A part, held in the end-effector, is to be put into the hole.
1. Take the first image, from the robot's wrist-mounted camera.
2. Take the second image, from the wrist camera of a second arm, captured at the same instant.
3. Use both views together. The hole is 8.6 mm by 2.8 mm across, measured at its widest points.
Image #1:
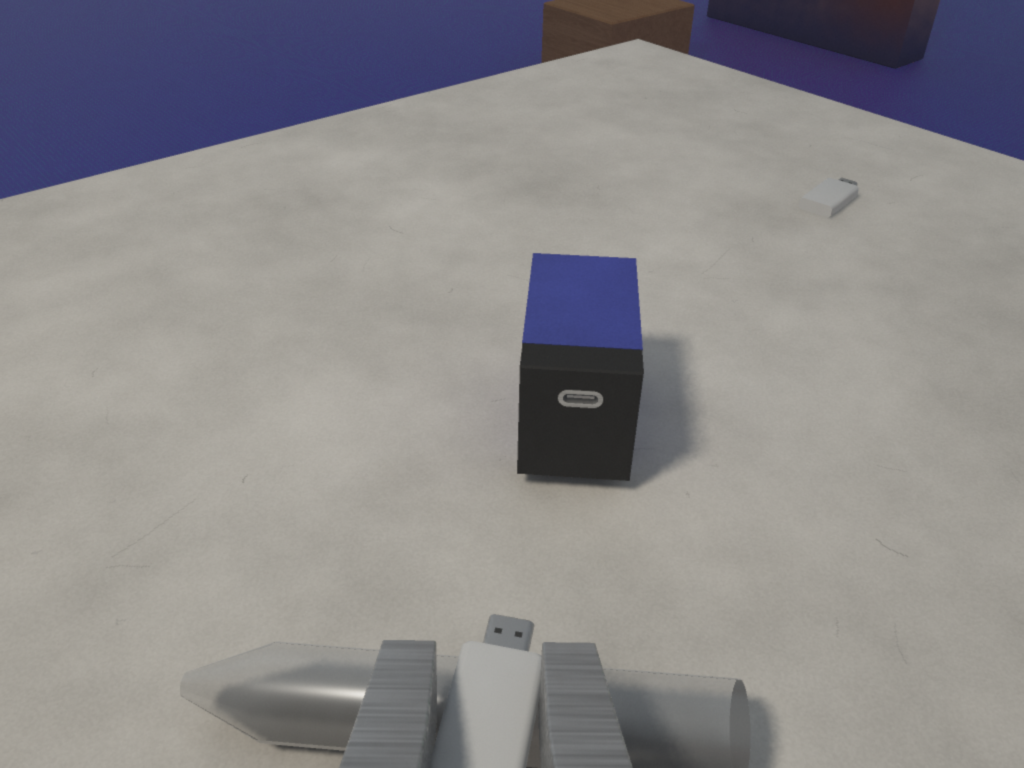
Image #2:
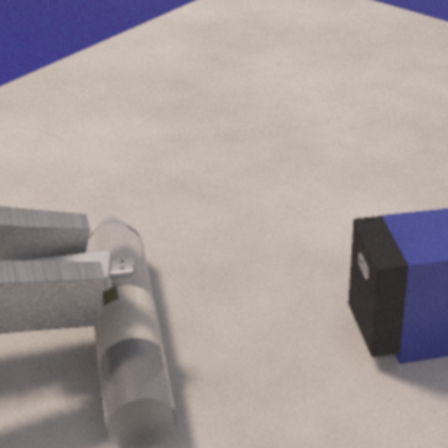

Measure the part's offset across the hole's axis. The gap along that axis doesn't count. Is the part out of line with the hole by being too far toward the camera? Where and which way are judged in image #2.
No
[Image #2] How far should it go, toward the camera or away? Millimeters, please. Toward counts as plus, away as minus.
+8.2 mm
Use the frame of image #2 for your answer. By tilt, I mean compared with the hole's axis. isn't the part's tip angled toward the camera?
yes
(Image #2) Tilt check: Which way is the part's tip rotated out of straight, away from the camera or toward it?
The tip is rotated 9° toward the camera.
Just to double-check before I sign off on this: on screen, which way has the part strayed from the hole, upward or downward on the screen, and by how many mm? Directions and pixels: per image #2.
Upward, 8.0 mm
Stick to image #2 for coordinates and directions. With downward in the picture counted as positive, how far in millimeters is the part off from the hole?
-8.0 mm
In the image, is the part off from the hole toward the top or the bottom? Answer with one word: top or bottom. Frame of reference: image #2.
top
